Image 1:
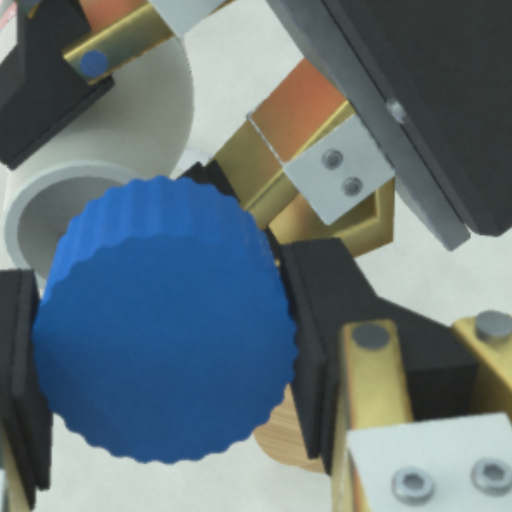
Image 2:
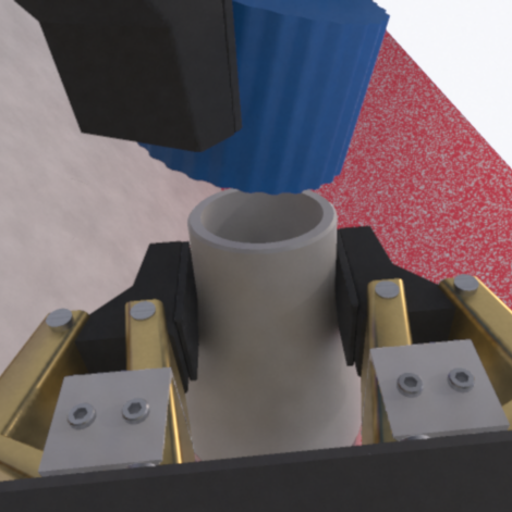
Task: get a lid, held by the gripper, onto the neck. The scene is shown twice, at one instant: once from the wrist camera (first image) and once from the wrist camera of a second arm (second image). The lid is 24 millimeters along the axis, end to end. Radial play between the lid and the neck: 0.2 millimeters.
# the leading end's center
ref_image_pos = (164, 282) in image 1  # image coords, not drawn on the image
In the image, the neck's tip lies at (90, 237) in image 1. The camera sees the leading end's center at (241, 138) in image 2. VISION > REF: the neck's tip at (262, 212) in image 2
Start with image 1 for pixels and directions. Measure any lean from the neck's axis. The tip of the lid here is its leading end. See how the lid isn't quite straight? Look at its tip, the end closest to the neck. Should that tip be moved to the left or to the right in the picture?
Left
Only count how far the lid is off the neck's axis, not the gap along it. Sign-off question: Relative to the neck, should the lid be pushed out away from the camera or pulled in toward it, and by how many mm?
Out away from the camera, 5.1 mm
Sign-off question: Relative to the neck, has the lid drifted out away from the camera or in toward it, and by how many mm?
In toward the camera, 5.1 mm
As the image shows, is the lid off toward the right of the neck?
Yes
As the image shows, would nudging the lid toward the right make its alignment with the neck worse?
Yes
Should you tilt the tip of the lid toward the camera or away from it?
toward
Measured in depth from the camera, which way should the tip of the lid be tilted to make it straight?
Toward the camera
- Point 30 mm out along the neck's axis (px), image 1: (89, 353)
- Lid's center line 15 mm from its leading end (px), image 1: (165, 326)
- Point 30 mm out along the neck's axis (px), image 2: (254, 60)
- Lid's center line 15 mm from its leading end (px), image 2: (257, 45)
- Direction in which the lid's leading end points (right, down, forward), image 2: [-0.22, 0.77, 0.59]
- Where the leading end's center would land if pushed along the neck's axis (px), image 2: (248, 244)
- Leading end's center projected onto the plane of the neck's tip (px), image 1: (156, 210)
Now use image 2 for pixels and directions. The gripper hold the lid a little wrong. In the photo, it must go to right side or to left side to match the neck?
Right side
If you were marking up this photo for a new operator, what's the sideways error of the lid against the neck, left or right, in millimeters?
Left, 3.0 mm
